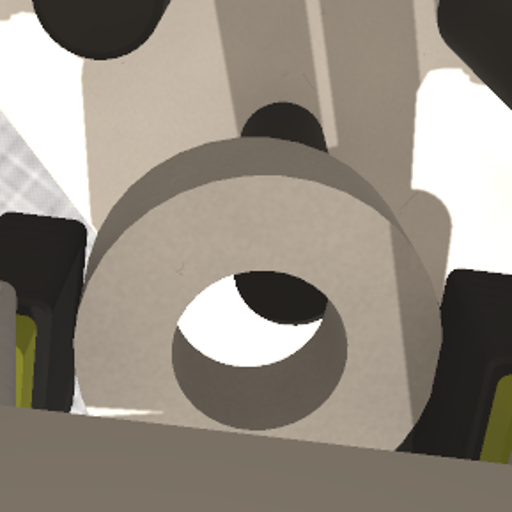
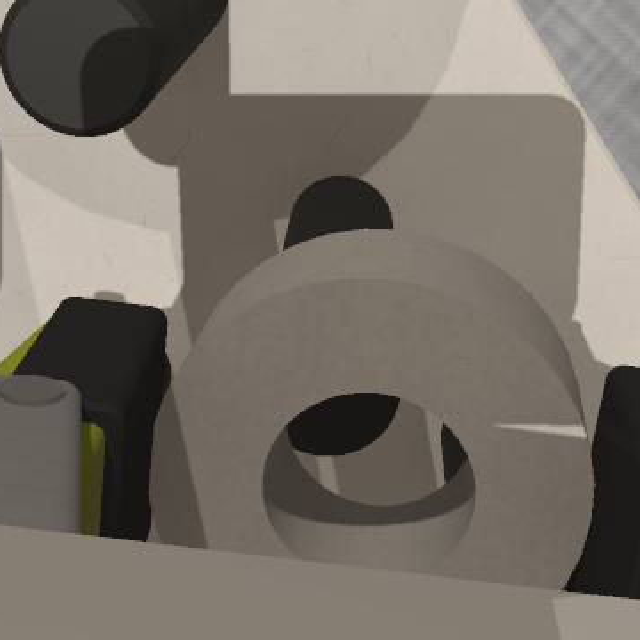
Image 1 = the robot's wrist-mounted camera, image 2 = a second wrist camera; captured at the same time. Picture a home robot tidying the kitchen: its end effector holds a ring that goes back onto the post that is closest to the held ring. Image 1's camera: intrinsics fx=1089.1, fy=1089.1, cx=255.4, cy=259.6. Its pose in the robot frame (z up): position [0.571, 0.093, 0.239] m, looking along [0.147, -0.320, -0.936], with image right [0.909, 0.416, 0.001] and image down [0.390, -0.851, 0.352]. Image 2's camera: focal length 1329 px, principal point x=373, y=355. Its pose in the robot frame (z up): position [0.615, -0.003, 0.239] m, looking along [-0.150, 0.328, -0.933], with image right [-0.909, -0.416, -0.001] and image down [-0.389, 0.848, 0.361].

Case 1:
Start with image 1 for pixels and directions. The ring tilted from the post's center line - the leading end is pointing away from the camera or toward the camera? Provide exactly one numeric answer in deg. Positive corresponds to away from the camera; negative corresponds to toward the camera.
0
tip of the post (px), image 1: x=294, y=272
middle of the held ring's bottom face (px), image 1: x=250, y=296
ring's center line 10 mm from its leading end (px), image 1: x=256, y=330
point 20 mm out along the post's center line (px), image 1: x=300, y=337
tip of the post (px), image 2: x=326, y=393
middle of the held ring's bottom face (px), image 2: x=380, y=420
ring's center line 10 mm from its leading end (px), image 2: x=373, y=463
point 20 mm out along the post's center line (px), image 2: x=319, y=477
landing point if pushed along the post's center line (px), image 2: x=380, y=392
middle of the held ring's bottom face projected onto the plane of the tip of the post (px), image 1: x=250, y=274
